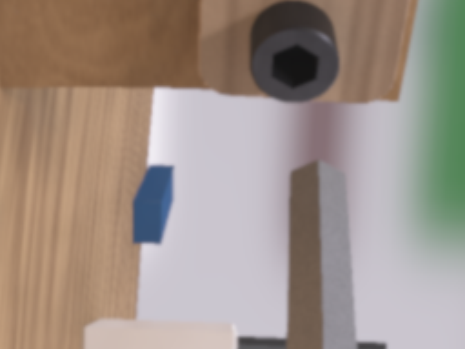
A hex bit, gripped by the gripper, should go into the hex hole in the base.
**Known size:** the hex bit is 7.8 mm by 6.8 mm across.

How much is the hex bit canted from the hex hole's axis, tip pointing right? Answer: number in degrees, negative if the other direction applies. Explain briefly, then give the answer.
Tip at [316, 183]
20 mm back along its center line: [319, 289]
If it were straight, that would be at [326, 295]
The difference has a component of 6.9 px left
At about 9.31 px/mm, that's 6.9 / 9.31 = 0.7 mm
Its back end leans asin(0.7 / 20) = 2° that way, so its tip points right
=> 2
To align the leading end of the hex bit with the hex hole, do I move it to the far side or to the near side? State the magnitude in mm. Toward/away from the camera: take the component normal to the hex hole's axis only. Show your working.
Tip at [316, 183], hex hole at [295, 66]
Gap along the axis ≈ 32.7 mm
Pushed straight in, it lands at [304, 58]
Its miss has a component of 7.4 px to the near side
Scale that way ≈ 5.5 px/mm
Offset = 7.4 / 5.5 = 1.3 mm
=> Far side, 1.3 mm
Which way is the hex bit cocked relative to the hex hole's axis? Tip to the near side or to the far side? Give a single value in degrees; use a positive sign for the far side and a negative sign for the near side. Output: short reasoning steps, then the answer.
If it were straight, the hex bit would be seen about 37° from end-on
It's seen about 35° from end-on
Its back end leans 37 - 35 = 2° to the near side, so its tip points to the far side
=> 2
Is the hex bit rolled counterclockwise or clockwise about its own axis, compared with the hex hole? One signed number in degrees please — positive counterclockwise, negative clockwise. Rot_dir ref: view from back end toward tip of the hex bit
3
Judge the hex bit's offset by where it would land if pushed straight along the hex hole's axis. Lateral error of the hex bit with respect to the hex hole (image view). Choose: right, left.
Right
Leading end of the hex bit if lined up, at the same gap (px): [304, 192]
